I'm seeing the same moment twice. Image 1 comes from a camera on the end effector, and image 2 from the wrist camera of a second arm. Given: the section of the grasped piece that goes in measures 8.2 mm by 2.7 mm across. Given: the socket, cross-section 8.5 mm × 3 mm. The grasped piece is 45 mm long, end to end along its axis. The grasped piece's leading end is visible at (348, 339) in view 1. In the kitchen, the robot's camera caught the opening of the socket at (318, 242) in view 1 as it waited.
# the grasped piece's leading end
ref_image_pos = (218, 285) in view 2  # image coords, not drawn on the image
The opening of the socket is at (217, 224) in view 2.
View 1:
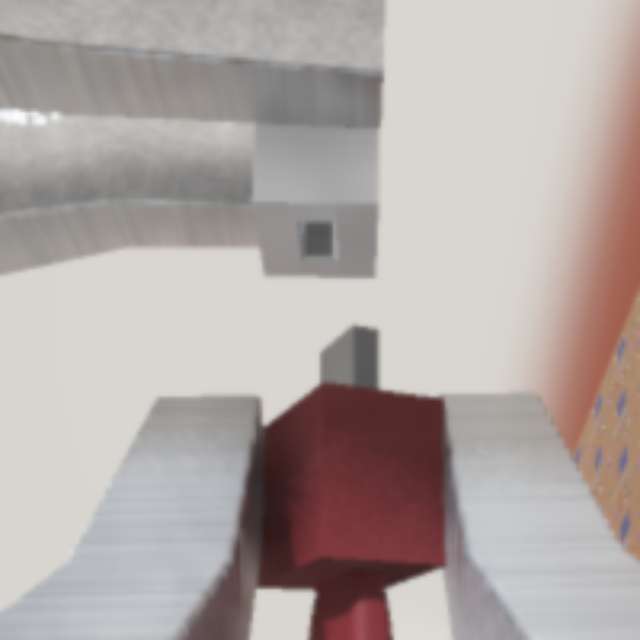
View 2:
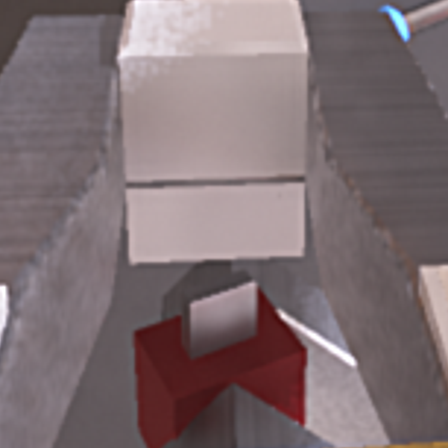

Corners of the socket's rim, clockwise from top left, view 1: (301, 223), (332, 224), (333, 260), (305, 259)
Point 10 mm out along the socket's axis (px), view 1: (316, 334)
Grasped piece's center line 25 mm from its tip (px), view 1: (348, 596)
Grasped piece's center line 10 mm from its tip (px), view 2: (219, 355)
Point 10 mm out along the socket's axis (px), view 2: (218, 300)
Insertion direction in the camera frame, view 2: [0.03, -0.92, -0.39]
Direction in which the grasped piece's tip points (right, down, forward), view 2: [0.03, -0.92, -0.40]
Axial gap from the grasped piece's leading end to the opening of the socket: 10.6 mm
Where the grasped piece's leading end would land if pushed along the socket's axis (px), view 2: (217, 206)
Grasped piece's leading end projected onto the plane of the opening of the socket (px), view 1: (349, 242)
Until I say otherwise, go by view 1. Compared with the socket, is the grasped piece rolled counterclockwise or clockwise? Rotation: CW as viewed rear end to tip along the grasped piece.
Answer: Clockwise
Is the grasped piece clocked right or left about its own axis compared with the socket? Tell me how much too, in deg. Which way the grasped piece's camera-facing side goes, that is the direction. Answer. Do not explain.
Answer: Right, 24°
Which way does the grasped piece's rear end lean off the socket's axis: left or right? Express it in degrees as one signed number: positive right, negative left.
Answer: +1
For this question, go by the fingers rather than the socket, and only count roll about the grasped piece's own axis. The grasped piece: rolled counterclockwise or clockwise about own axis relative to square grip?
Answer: Clockwise
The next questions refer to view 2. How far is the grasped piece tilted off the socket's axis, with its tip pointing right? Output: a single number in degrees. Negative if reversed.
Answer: 0
